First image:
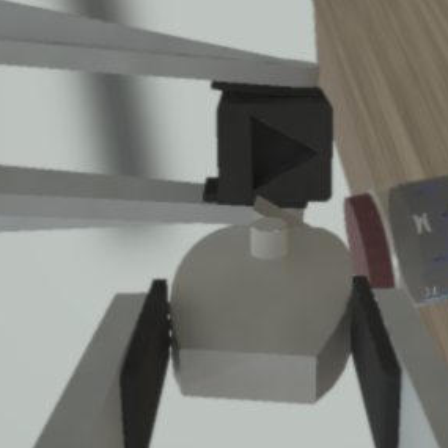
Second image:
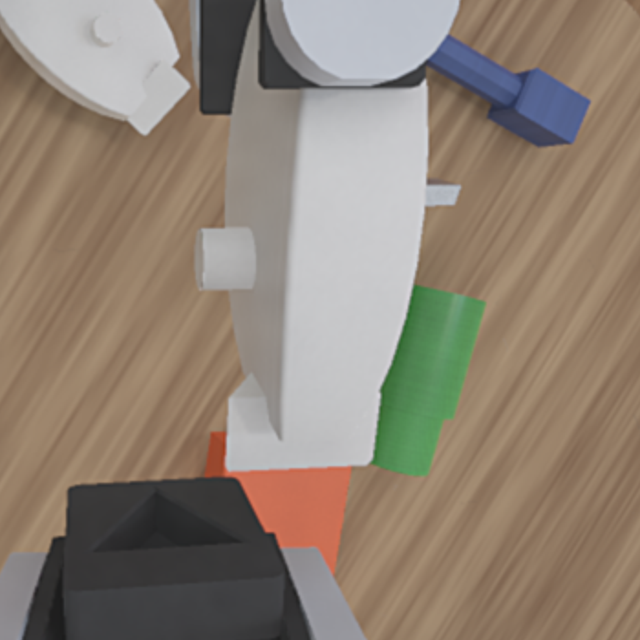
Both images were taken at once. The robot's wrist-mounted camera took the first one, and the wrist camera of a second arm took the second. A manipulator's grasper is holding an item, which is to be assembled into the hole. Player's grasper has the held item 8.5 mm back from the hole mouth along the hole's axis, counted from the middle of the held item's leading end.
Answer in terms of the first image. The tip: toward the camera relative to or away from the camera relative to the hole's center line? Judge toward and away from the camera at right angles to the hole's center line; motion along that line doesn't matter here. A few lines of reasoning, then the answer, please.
The first image: tip at [280, 231], hole at [275, 154]
The second image: tip at [287, 448], hole at [163, 524]
Let g be the gap along the axis, d the offset away from the first image's camera, and s the offset to the right in the first image
s ≈ -0.4 mm
In the first image it looks 16.9 mm out along the axis: 0.27 g + 0.96 d + 0.01 s = 16.9
In the second image it looks 8.7 mm out along the axis: 0.89 g + 0.09 d + 0.45 s = 8.7
Solving: g = 8.4 mm, d = 15.2 mm
Final answer: away
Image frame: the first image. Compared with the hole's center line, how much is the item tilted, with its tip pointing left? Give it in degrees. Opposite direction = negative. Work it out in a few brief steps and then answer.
Tip at [280, 231]
50 mm back along its center line: [248, 370]
If it were straight, that would be at [293, 368]
The difference has a component of 45.0 px left
At about 7.05 px/mm, that's 45.0 / 7.05 = 6.4 mm
Its rear end leans asin(6.4 / 50) = 7° that way, so its tip points right
Final answer: -7
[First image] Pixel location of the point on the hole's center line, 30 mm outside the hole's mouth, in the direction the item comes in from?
[279, 199]
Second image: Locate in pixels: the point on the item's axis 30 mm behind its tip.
[307, 195]
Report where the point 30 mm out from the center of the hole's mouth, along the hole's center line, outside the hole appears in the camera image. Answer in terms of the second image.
[159, 273]
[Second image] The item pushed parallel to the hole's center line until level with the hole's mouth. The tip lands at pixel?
[286, 513]
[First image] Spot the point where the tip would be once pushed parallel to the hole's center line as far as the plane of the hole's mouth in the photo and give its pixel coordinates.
[279, 217]
